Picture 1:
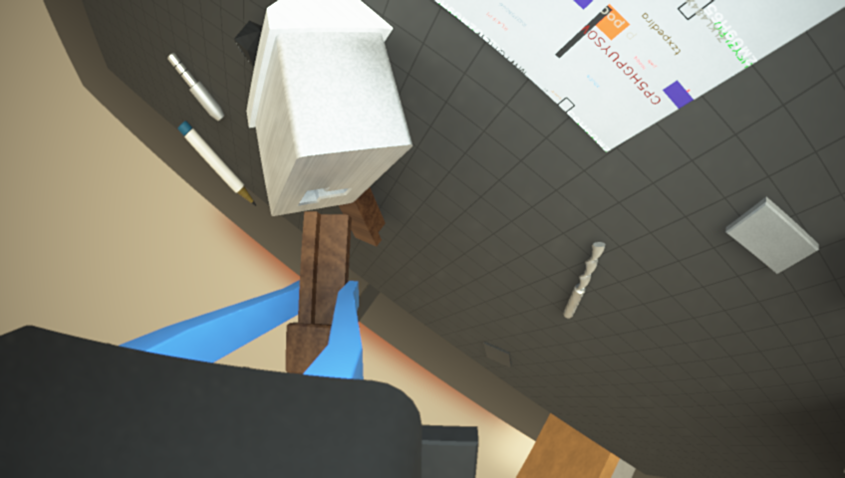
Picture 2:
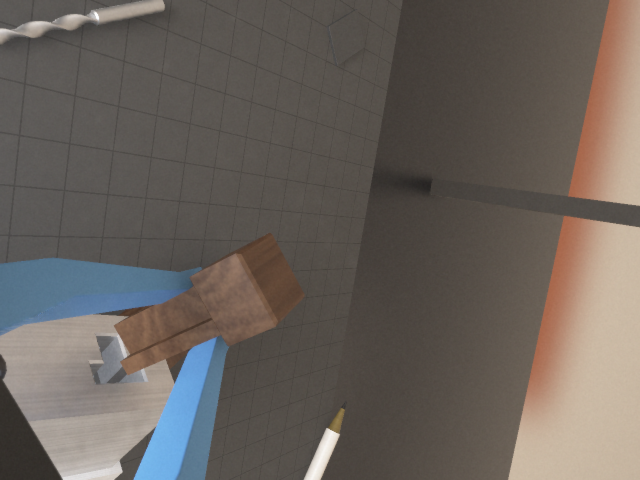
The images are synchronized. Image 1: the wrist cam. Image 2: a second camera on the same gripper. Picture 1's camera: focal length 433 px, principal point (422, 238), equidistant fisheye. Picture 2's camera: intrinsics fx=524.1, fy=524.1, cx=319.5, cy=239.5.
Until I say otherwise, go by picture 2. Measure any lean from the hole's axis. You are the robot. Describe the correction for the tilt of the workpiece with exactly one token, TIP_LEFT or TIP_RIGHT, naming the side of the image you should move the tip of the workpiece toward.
TIP_RIGHT
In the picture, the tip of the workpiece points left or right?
left
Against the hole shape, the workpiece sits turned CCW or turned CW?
CCW
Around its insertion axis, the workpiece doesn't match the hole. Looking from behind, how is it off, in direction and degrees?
Counter-clockwise by 30°
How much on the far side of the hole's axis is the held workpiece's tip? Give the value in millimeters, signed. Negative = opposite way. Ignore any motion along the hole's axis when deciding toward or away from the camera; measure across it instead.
0.9
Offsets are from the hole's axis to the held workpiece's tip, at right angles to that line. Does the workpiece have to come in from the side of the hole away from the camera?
Yes
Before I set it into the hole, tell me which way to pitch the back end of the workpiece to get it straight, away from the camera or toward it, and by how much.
Away from the camera by 7°
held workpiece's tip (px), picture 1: (330, 216)
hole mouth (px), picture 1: (326, 195)
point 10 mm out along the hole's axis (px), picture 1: (331, 217)
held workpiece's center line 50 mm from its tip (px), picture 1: (324, 335)
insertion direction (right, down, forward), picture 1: [-0.25, -0.96, 0.09]
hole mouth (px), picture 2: (115, 357)
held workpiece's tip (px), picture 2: (131, 342)
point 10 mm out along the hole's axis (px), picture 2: (130, 341)
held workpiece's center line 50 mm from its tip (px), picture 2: (237, 293)
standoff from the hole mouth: 9.1 mm
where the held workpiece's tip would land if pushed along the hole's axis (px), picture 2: (117, 357)
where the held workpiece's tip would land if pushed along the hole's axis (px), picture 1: (325, 195)
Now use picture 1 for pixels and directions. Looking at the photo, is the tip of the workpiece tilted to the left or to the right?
To the right.
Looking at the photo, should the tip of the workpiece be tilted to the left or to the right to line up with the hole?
To the left.
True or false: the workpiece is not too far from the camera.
False
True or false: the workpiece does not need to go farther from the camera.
True
